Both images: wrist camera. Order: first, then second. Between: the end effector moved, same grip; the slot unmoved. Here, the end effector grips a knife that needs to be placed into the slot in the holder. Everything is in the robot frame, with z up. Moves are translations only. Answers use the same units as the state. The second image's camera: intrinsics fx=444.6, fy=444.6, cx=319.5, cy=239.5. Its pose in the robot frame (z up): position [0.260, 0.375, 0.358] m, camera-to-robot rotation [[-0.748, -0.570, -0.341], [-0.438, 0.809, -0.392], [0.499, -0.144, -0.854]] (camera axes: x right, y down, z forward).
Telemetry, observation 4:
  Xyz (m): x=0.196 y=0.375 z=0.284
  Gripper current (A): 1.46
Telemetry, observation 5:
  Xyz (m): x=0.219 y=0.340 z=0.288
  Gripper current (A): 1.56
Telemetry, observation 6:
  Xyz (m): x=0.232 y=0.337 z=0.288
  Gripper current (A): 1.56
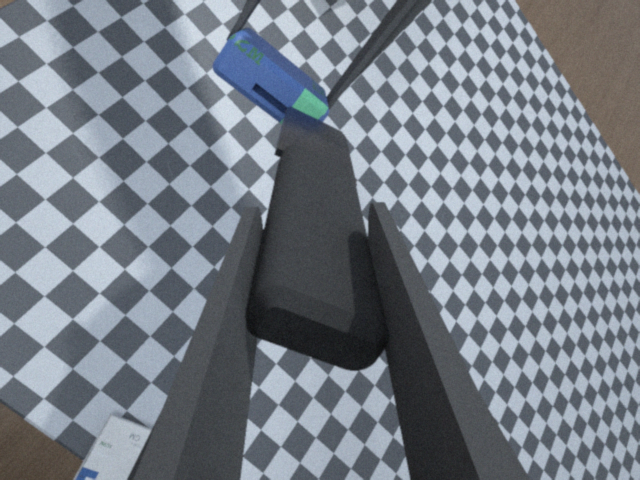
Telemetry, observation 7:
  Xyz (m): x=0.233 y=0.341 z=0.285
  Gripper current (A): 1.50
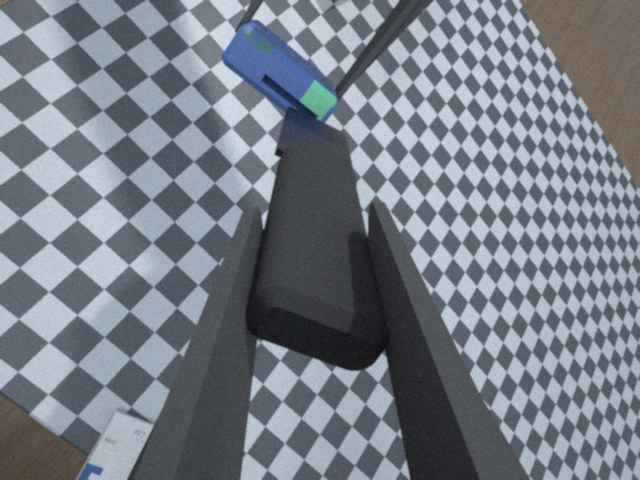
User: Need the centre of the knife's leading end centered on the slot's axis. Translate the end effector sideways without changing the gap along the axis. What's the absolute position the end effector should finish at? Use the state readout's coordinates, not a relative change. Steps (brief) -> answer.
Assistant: Now at x=0.233 y=0.341 z=0.285
Move by x=0.012 y=0.000 z=0.000
x: 0.233 + 0.012 = 0.245
y: 0.341 + 0.000 = 0.341
z: 0.285 + 0.000 = 0.285
So: x=0.245 y=0.341 z=0.285
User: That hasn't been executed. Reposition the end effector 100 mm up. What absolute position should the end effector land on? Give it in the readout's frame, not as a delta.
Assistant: x=0.233 y=0.341 z=0.385
